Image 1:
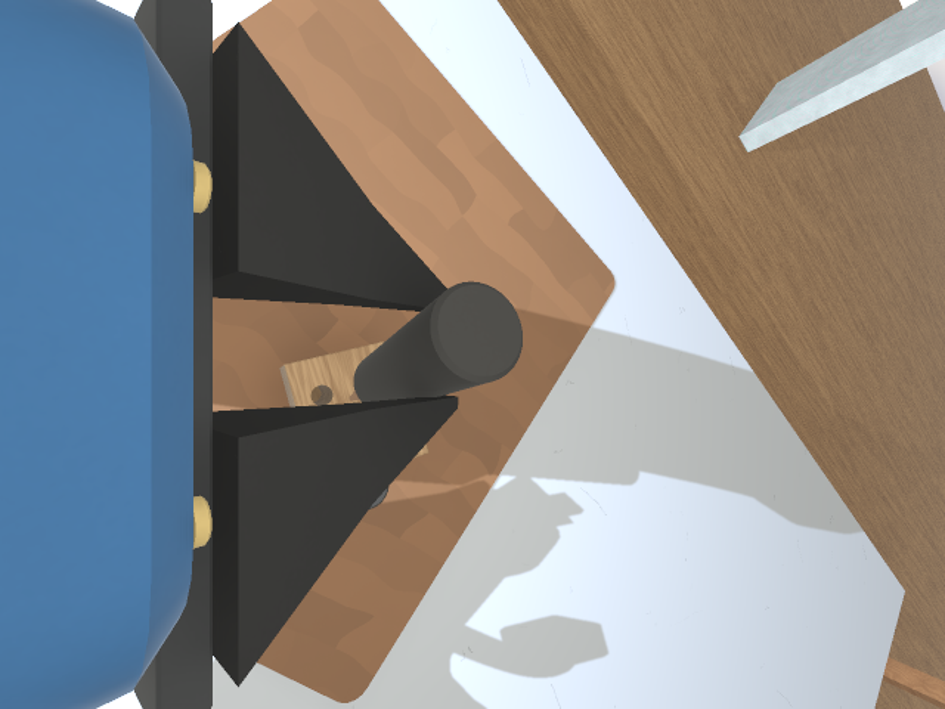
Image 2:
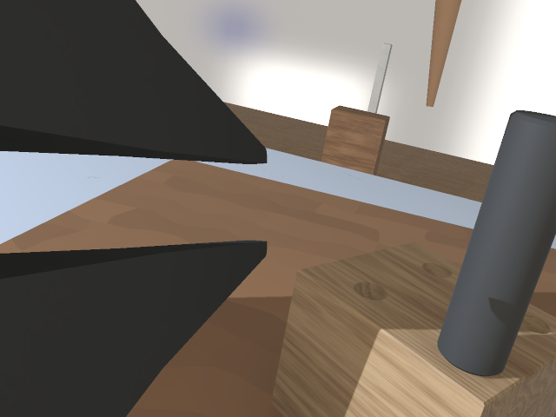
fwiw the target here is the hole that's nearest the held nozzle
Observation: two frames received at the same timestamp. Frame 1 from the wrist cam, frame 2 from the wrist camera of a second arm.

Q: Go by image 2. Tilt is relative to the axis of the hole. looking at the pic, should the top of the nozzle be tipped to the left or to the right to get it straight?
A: right
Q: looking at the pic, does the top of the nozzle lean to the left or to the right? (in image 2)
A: left
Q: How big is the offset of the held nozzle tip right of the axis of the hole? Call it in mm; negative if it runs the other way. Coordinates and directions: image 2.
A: 3.3
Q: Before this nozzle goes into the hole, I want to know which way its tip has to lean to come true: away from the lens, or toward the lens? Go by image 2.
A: Away from the lens
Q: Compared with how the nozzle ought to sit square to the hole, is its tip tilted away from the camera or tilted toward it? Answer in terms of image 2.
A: Toward it
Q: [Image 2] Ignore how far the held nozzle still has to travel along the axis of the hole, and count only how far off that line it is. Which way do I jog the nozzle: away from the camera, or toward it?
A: toward
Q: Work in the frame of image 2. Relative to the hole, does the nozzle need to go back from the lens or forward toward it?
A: Forward toward the lens, 2.7 mm.
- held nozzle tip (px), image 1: (351, 398)
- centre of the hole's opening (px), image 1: (322, 395)
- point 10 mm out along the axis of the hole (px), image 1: (324, 395)
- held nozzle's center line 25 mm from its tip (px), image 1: (364, 391)
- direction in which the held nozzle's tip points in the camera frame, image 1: [-0.44, 0.19, 0.88]
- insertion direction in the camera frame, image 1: [-0.45, 0.07, 0.89]
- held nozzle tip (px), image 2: (429, 106)
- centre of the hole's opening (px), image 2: (370, 290)
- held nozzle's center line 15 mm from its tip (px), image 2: (438, 53)
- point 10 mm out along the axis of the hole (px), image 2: (377, 264)
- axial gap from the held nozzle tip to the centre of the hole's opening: 62.6 mm
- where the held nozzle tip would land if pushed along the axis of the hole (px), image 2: (381, 290)
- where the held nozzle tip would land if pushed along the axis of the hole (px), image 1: (330, 395)
